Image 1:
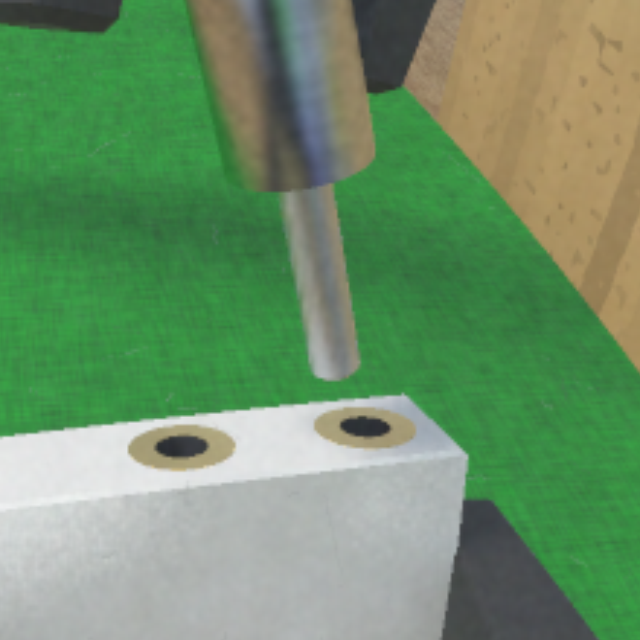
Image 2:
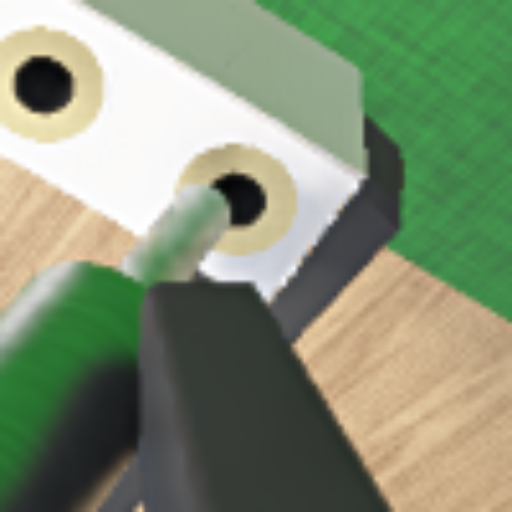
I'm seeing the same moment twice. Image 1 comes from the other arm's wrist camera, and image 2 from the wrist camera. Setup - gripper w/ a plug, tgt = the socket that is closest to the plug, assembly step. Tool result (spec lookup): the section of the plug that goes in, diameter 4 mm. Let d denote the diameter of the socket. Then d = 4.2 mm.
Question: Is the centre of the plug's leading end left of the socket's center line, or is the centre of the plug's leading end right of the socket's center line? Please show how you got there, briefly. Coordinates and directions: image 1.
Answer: Tip at (336, 371), socket at (365, 427)
Gap along the axis ≈ 4.9 mm
Pushed straight in, it lands at (334, 427)
Its miss has a component of 31.0 px left
Scale that way ≈ 12.24 px/mm
Offset = 31.0 / 12.24 = 2.5 mm
So: left

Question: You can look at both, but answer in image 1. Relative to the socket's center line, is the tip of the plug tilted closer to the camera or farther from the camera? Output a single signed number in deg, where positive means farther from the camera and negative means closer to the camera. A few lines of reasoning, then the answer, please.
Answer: If it were straight, the plug would be seen about 70° from end-on
It's seen about 57° from end-on
Its tail end leans 70 - 57 = 13° closer to the camera, so its tip points farther from the camera
So: 13

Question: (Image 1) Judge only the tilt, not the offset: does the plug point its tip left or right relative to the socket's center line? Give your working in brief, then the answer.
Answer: Tip at (336, 371)
20 mm back along its center line: (294, 134)
If it were straight, that would be at (341, 118)
The difference has a component of 43.9 px left
At about 14.11 px/mm, that's 43.9 / 14.11 = 3.1 mm
Its tail end leans asin(3.1 / 20) = 9° that way, so its tip points right
So: right
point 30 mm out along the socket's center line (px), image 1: (377, 50)
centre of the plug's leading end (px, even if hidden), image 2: (204, 207)
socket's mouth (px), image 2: (235, 200)
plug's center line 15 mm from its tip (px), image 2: (116, 319)
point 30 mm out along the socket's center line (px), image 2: (209, 451)
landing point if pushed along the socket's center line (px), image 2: (209, 175)

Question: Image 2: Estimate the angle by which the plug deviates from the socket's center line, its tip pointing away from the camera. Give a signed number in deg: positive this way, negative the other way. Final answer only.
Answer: -3

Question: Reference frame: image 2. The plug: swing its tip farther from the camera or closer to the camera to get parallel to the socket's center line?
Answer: farther
